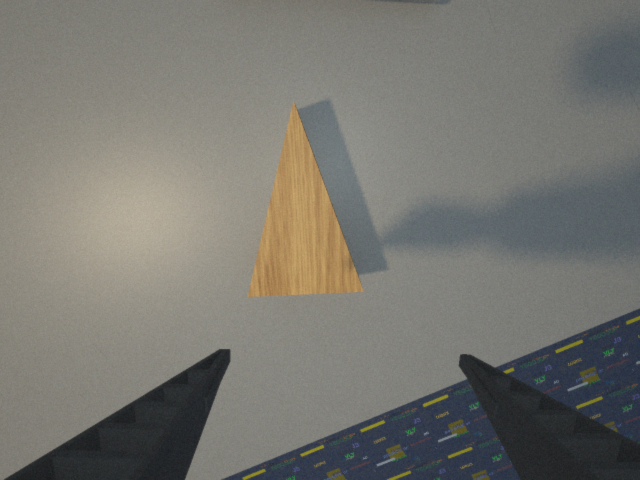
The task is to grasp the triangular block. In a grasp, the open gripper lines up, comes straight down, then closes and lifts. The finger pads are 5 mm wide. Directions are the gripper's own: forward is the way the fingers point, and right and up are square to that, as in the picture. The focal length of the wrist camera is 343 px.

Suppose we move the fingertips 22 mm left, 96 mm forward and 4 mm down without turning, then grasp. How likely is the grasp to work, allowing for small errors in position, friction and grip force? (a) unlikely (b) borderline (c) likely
c

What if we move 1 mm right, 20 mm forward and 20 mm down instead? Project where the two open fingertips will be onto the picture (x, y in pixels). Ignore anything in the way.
(246, 372) and (437, 376)

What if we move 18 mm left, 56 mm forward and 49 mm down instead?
(226, 379) and (375, 382)
